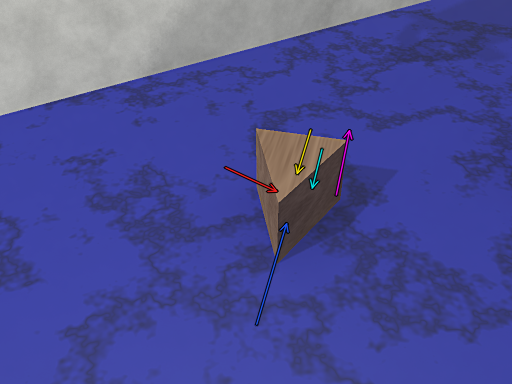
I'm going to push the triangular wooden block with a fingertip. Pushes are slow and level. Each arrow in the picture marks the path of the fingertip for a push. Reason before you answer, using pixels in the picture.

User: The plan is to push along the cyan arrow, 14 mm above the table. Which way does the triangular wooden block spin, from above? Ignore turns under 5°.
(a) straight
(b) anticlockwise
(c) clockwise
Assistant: Center of mass: [292, 185]
Path: [322, 149] to [312, 188]
Looking along the push, its line passes 10 mm left of the center of mass.
Pushing on the left turns it clockwise.
Answer: c
